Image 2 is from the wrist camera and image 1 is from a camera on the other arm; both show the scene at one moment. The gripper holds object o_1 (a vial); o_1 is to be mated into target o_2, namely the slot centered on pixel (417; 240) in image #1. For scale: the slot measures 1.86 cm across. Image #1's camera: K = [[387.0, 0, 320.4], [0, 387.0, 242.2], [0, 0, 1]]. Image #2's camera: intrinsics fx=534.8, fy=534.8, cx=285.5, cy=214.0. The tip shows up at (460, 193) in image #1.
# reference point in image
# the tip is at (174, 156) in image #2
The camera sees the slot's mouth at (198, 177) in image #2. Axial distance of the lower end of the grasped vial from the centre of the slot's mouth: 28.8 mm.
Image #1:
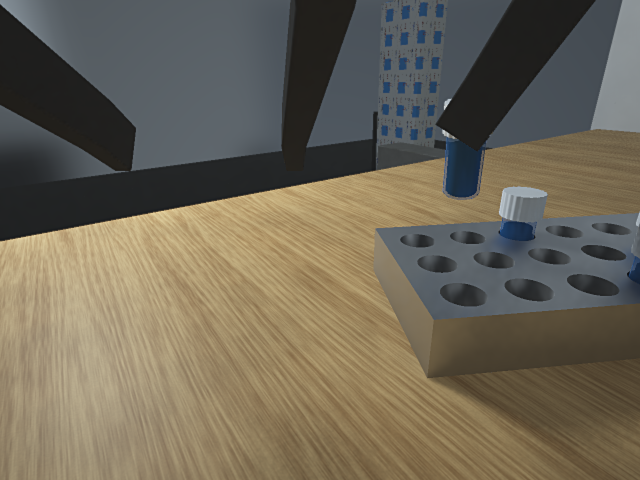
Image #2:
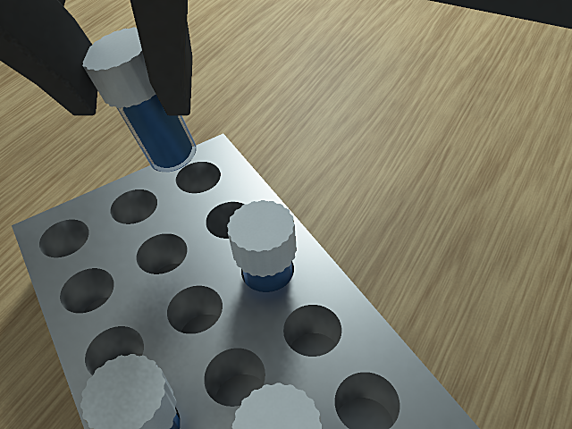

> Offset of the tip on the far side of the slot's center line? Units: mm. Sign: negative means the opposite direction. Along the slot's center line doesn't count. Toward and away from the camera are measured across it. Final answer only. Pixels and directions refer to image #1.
-4
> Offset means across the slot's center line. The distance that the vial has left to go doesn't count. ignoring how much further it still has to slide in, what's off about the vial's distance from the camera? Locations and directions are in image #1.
it's too close
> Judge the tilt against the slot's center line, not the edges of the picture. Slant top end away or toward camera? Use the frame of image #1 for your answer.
away
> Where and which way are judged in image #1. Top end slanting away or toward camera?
toward
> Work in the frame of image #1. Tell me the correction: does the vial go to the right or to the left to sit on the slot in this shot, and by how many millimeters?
To the left, 19 millimeters
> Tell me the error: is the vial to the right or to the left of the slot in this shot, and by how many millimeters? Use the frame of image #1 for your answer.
To the right, 19 millimeters
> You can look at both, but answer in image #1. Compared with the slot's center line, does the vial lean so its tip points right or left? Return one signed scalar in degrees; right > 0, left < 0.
1
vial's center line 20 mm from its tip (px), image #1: (464, 153)
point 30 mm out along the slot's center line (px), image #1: (422, 186)
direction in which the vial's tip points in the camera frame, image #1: [0.10, 0.84, 0.54]
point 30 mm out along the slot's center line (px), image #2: (183, 119)
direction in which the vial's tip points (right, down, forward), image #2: [0.24, 0.64, 0.73]
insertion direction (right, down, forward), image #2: [0.06, 0.66, 0.75]
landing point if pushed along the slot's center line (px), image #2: (190, 211)
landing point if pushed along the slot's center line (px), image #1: (453, 246)
